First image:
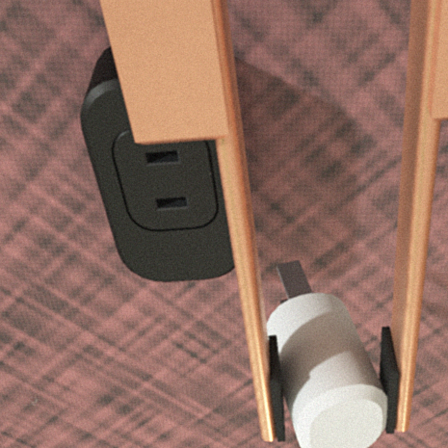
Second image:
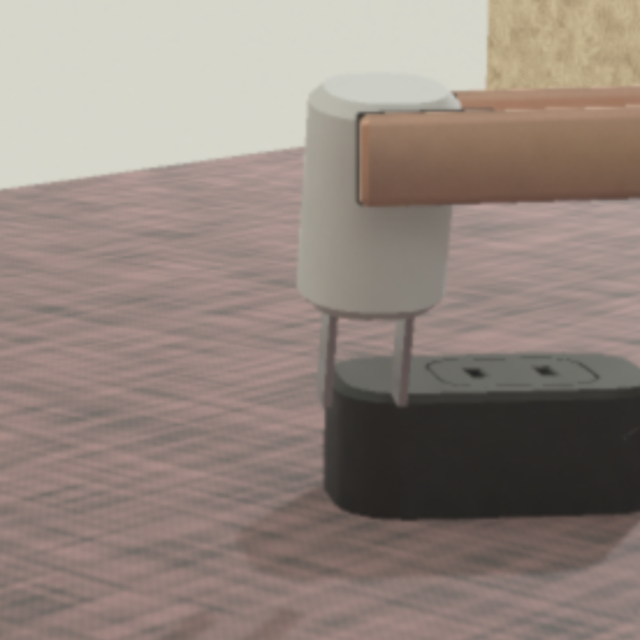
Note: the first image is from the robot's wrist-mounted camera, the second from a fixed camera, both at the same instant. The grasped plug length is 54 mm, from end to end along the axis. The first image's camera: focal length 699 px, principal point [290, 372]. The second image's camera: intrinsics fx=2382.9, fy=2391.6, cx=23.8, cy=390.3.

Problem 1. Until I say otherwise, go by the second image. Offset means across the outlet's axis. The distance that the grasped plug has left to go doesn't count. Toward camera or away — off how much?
34.8 mm toward the camera.
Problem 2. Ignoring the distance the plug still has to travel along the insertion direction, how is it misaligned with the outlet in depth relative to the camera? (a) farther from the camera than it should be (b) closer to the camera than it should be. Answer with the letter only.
b
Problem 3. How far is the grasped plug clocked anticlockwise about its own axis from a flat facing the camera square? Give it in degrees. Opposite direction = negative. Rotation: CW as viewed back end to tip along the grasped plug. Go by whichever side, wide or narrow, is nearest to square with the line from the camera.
+13
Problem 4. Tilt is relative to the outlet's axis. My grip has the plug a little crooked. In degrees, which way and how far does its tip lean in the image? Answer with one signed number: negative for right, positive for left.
3°
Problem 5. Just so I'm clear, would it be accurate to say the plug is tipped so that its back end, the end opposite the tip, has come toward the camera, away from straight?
Yes
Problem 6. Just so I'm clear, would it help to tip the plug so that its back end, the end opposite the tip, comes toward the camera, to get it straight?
No
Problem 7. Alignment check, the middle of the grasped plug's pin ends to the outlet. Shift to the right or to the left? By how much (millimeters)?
25.6 mm right
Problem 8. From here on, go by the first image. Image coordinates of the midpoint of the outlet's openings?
[166, 181]
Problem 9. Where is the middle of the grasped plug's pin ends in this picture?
[289, 281]
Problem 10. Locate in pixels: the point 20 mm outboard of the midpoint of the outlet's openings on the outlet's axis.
[160, 230]
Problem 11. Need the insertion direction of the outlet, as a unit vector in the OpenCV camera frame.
[-0.04, -0.73, 0.68]
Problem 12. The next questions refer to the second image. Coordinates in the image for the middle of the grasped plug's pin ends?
[361, 401]
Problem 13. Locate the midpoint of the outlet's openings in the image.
[511, 371]
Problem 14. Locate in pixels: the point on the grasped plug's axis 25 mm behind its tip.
[371, 261]
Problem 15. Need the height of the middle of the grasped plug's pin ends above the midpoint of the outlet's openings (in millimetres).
1.8
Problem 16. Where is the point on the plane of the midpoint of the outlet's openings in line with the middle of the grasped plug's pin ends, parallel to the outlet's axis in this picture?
[360, 411]
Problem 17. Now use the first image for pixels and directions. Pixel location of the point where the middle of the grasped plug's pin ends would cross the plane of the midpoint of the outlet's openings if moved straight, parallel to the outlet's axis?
[288, 277]
